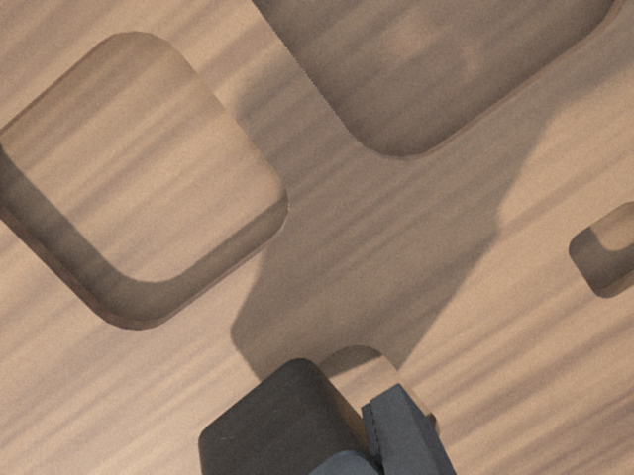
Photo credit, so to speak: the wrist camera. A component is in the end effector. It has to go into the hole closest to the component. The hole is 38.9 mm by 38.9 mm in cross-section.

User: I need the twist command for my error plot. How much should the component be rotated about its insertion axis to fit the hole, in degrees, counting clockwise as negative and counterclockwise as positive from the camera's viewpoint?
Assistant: 2°
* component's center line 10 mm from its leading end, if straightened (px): (286, 467)
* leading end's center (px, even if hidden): (287, 437)
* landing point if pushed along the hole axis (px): (288, 408)
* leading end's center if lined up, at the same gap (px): (351, 458)
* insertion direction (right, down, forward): [-0.03, -0.32, 0.95]
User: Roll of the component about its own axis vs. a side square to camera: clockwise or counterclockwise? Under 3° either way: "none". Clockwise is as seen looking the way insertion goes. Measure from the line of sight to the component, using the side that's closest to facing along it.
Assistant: counterclockwise
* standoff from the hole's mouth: 11.2 mm
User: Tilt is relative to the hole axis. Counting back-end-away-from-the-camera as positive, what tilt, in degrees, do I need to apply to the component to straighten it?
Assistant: 2 degrees
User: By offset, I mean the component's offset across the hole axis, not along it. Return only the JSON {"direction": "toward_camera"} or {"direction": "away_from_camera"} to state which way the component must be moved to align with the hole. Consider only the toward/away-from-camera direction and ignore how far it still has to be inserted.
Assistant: {"direction": "away_from_camera"}
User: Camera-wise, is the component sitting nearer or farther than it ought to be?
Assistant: nearer
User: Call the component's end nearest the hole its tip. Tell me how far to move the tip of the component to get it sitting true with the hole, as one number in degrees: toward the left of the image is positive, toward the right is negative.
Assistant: -14°
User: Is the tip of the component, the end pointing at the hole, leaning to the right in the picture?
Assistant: No
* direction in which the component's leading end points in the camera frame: [-0.26, -0.26, 0.93]
